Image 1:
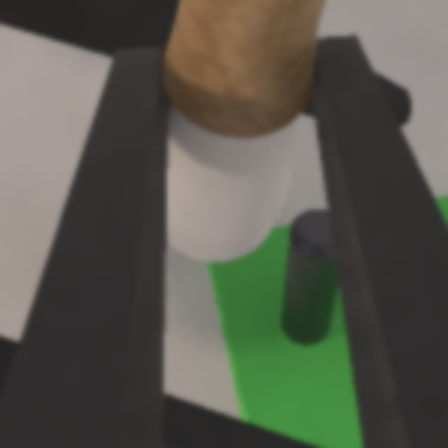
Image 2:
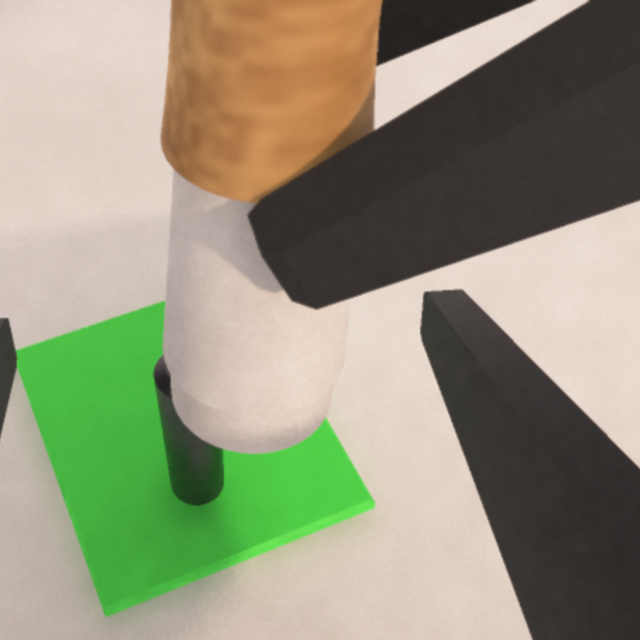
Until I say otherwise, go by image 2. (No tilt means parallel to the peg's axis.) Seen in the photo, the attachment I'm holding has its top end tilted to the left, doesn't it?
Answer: No

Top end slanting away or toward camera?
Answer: away

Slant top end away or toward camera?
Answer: toward

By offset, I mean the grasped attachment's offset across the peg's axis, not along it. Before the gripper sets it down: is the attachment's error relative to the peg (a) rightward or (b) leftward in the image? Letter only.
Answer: a

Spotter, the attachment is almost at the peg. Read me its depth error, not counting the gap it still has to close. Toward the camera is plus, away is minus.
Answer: +17.1 mm
